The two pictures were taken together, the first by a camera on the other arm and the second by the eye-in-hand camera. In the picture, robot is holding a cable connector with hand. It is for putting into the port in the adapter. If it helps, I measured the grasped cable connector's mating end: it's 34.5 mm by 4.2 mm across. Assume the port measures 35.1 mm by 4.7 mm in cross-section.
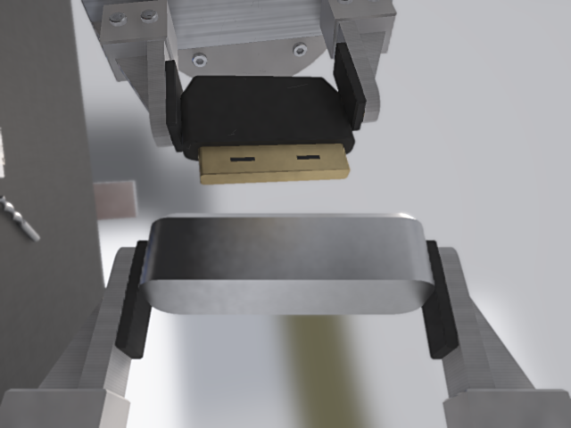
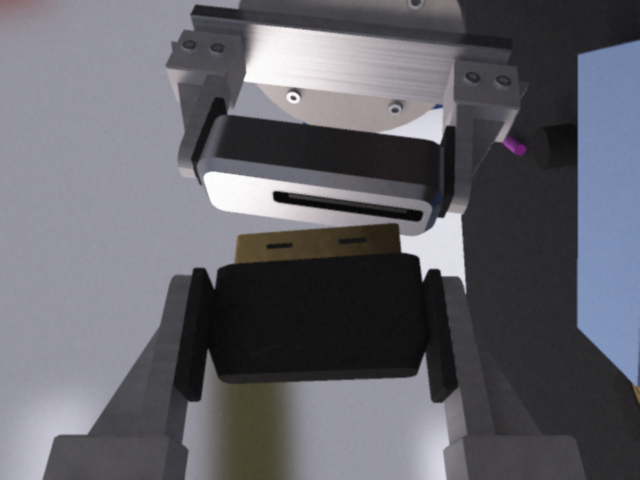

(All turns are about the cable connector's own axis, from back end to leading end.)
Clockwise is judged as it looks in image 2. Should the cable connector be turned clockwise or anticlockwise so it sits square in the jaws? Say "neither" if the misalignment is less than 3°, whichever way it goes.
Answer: clockwise

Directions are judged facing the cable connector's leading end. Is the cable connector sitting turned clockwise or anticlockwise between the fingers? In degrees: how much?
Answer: clockwise, 8.4°

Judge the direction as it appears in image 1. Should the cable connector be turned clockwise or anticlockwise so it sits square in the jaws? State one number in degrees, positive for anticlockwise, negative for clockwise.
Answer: 8.4

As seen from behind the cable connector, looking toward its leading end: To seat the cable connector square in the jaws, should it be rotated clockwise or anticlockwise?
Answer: clockwise
